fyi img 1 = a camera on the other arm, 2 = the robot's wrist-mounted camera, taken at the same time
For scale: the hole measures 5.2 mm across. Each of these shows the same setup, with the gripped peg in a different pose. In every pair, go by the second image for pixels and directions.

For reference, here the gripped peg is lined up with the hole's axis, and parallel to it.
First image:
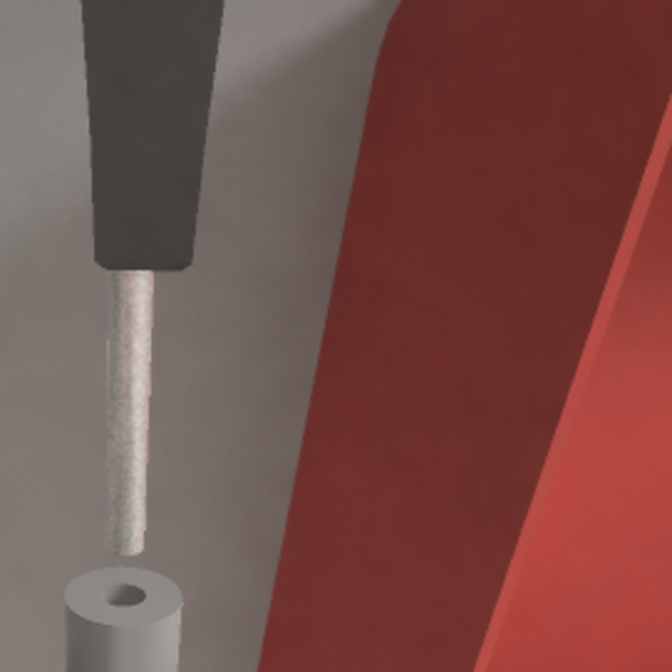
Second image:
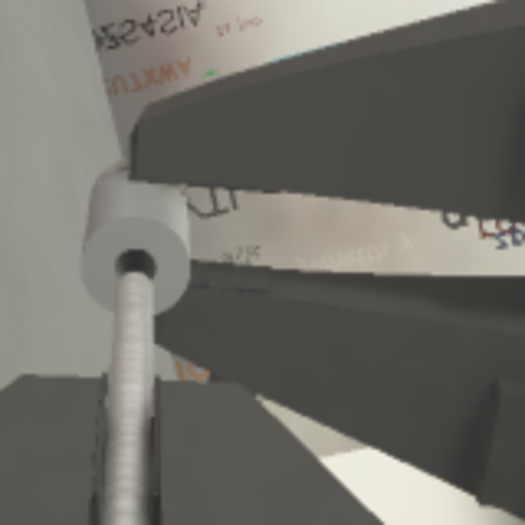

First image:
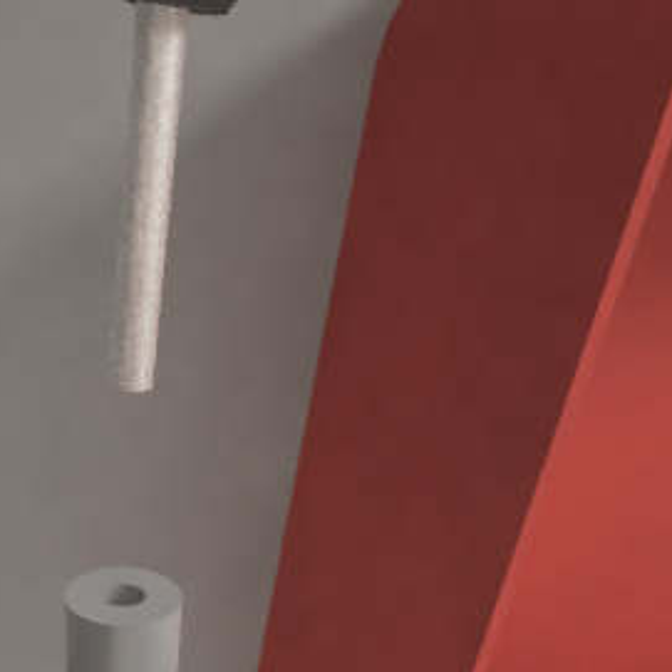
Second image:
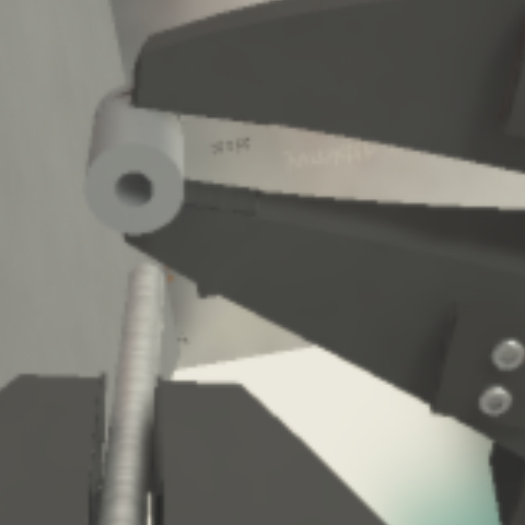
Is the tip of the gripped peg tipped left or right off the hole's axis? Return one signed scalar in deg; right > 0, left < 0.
2
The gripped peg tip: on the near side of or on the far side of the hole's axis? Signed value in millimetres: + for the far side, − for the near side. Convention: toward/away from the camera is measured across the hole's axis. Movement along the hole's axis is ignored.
-0.1
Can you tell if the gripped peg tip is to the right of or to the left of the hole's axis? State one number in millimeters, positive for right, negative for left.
2.1
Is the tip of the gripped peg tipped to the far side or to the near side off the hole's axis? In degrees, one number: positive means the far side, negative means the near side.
4

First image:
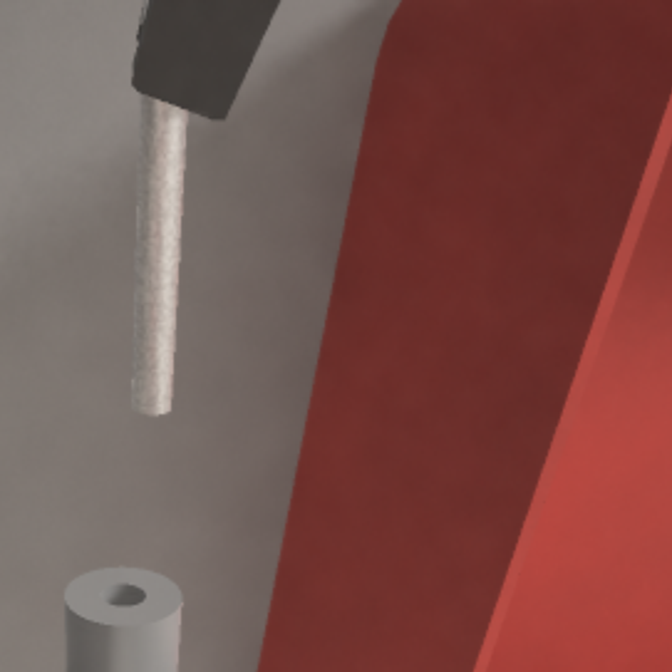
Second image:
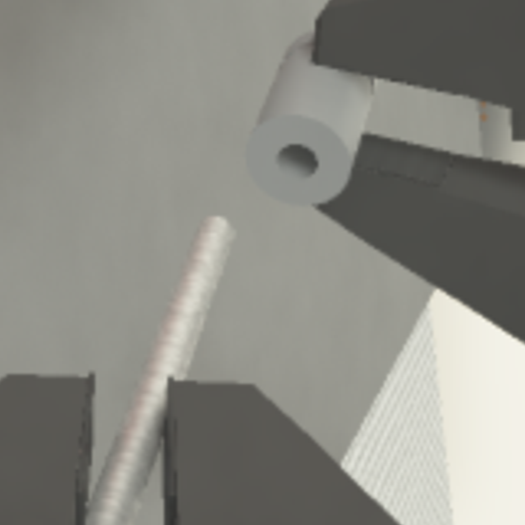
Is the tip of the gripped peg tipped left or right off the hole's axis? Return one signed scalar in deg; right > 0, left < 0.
-1
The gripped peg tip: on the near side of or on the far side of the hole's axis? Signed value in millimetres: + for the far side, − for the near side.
-1.1
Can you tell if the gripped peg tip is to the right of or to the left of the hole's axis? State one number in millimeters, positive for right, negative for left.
-6.1
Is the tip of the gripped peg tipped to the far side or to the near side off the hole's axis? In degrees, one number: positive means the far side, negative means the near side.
0

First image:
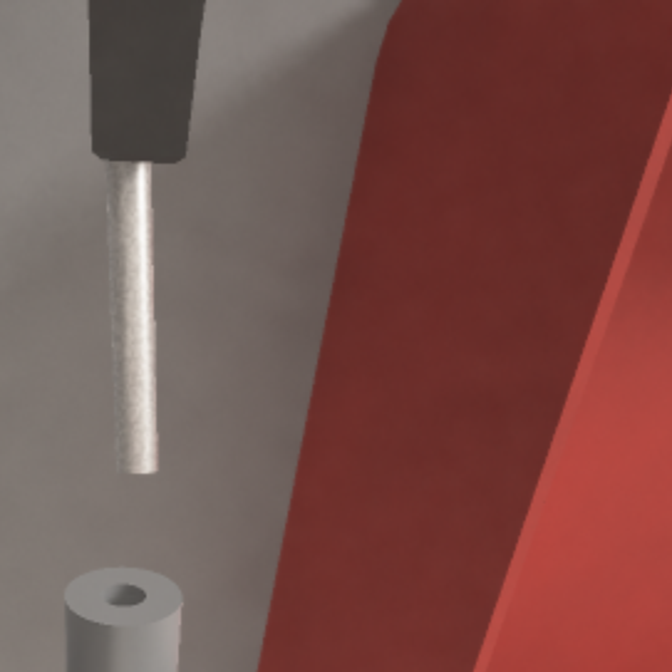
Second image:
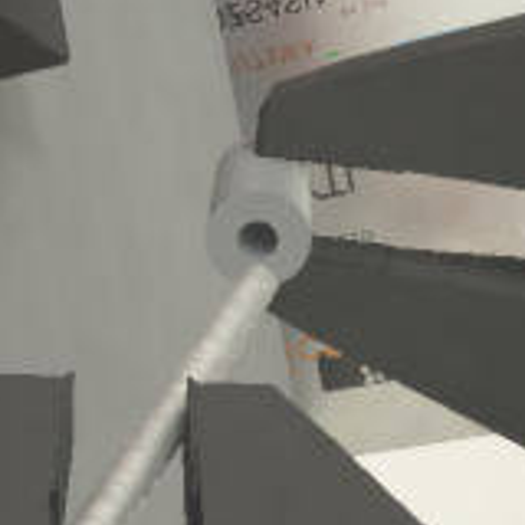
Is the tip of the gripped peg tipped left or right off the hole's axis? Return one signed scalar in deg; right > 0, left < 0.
15
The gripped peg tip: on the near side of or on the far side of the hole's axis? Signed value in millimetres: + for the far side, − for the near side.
-1.1
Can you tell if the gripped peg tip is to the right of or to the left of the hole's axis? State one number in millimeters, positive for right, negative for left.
0.5
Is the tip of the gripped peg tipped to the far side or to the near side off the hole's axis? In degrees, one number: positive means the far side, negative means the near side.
-3

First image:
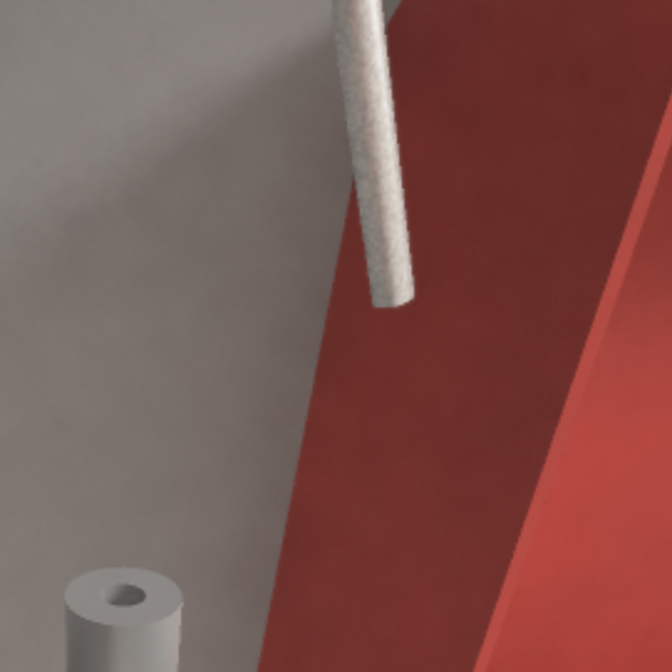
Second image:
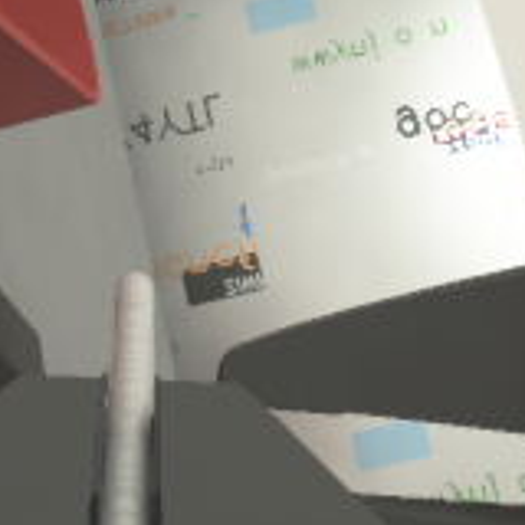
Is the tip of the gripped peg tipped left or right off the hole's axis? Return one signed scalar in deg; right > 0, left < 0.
-4
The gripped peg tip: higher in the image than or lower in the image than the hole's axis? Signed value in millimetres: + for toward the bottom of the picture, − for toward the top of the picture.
-28.5
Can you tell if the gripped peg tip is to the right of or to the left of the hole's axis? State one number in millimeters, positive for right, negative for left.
-9.3
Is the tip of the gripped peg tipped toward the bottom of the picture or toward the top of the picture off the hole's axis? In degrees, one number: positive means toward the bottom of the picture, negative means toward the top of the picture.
-19

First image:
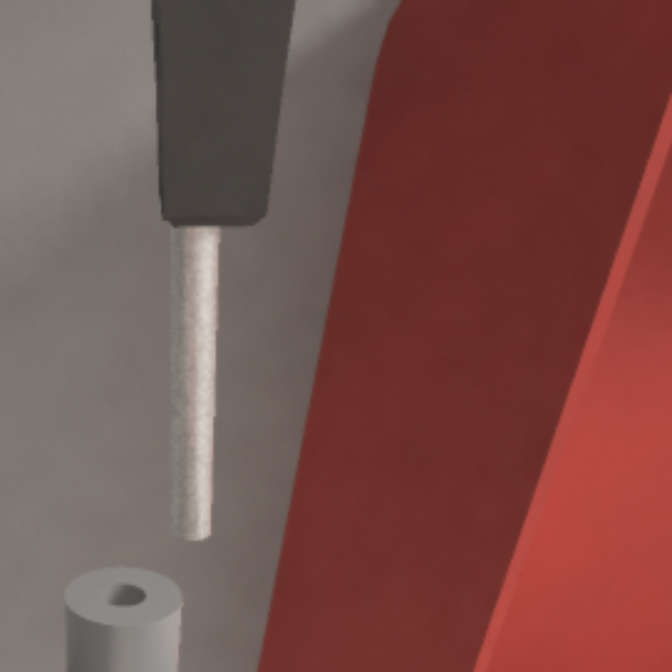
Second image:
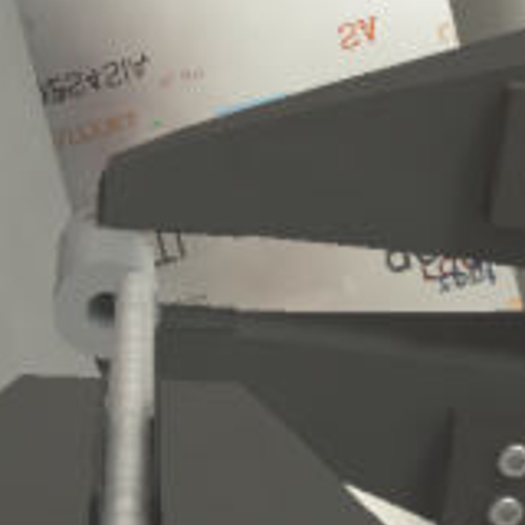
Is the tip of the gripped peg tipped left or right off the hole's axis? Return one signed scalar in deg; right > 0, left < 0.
3
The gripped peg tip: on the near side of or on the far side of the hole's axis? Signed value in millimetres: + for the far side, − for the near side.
-6.6
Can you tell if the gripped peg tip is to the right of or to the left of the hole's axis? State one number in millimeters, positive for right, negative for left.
3.6
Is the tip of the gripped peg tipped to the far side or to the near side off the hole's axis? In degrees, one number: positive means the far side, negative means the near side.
-2
